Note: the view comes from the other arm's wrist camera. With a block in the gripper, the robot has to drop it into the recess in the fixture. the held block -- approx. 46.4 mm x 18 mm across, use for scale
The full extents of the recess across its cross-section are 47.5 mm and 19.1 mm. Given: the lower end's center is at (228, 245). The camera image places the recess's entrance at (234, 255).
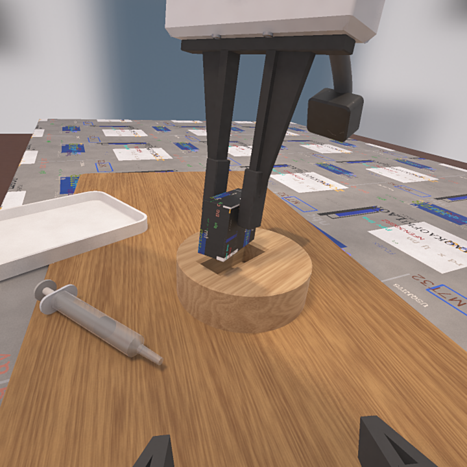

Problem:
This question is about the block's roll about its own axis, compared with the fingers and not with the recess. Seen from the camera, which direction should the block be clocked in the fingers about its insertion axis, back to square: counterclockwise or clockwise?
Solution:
clockwise
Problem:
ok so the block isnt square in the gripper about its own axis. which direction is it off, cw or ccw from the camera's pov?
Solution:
ccw
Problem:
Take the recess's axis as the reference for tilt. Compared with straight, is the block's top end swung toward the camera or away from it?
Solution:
The top end is swung away from the camera.
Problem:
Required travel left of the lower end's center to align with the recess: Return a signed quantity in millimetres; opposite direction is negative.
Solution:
-4.8
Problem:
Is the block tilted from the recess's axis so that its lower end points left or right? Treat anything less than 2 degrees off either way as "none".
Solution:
Left
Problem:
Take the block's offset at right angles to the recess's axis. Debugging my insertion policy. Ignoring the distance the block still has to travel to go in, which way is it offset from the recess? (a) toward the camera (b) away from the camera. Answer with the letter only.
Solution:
a
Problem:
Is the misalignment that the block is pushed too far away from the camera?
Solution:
No
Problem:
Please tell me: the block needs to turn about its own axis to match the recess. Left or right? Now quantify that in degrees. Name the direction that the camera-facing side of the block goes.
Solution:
Left, 15 degrees
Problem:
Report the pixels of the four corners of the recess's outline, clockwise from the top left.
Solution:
(199, 261), (246, 240), (265, 249), (220, 273)
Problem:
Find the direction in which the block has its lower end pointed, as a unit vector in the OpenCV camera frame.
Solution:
[-0.13, 0.92, 0.36]
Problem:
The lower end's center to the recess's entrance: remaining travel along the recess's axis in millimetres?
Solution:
10.7 mm
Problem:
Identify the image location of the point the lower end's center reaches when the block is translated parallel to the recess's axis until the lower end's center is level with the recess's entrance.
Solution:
(227, 259)
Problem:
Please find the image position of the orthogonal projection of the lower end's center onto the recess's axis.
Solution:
(235, 241)
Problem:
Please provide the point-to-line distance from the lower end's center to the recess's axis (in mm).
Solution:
8.1 mm
